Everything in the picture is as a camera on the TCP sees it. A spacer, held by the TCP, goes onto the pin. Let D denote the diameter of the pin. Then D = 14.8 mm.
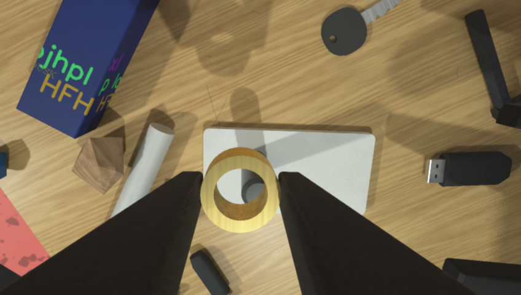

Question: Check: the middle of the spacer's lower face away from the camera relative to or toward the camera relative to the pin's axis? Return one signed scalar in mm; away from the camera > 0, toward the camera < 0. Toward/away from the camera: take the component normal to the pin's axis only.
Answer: -12.8
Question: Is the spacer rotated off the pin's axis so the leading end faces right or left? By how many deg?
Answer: left, 1 degree
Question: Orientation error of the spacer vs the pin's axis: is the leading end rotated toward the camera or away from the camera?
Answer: away
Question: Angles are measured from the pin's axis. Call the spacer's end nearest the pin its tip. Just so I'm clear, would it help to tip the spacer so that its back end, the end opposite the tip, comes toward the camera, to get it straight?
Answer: No
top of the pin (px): (258, 195)
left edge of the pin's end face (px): (245, 196)
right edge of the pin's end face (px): (271, 194)
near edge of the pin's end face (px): (257, 183)
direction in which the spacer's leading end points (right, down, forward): [-0.07, -0.18, 0.98]
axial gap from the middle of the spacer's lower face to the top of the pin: 15.9 mm
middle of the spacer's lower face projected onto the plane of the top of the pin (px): (240, 167)
